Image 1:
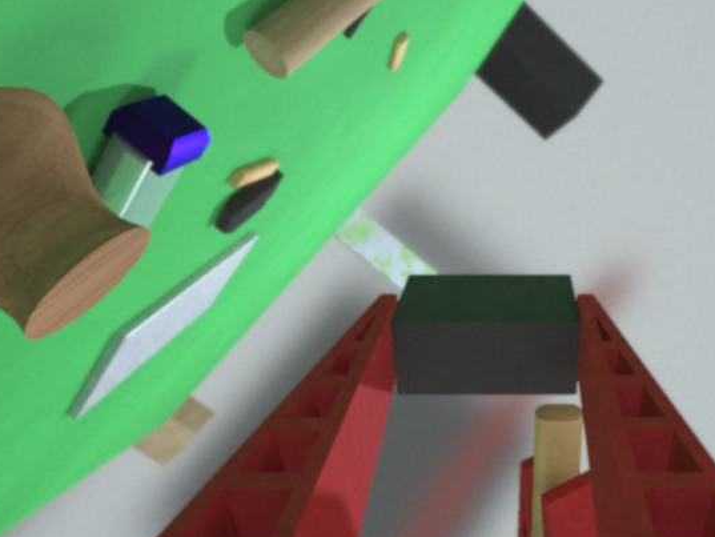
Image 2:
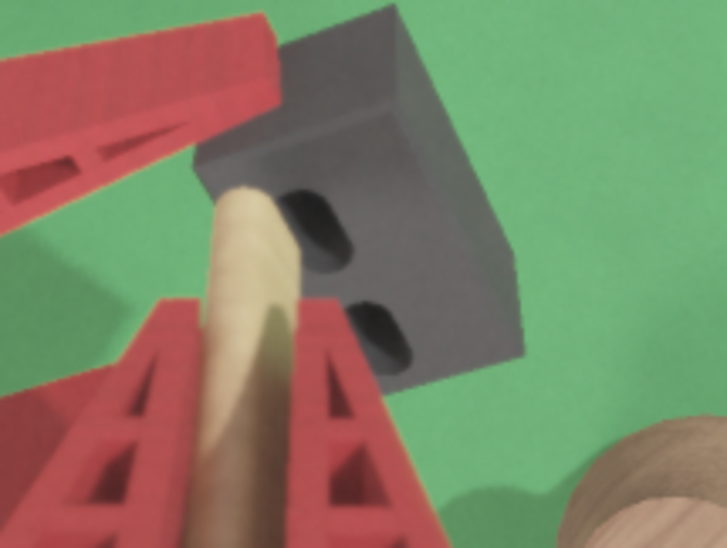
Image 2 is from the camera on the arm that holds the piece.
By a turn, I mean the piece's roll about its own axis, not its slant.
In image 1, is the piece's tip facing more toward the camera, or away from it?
Toward

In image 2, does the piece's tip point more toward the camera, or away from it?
Away

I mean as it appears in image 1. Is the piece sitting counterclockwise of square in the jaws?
No
